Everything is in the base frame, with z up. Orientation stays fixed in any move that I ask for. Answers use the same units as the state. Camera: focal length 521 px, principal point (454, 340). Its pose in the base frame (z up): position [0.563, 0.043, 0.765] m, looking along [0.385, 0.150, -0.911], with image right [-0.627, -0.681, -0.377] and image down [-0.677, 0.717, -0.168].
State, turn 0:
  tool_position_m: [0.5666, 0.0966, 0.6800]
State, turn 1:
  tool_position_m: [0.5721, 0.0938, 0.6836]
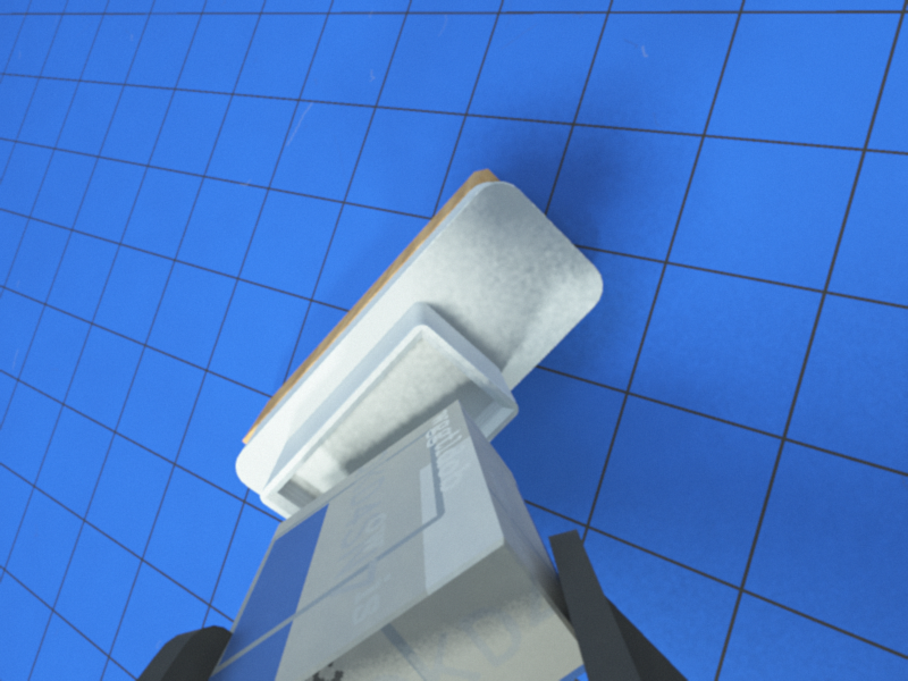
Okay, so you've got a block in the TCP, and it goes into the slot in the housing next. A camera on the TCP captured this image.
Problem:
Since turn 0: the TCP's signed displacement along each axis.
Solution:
[0.0055, -0.0028, 0.0036]

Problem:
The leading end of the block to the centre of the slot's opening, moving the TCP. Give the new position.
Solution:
[0.5839, 0.0921, 0.6756]
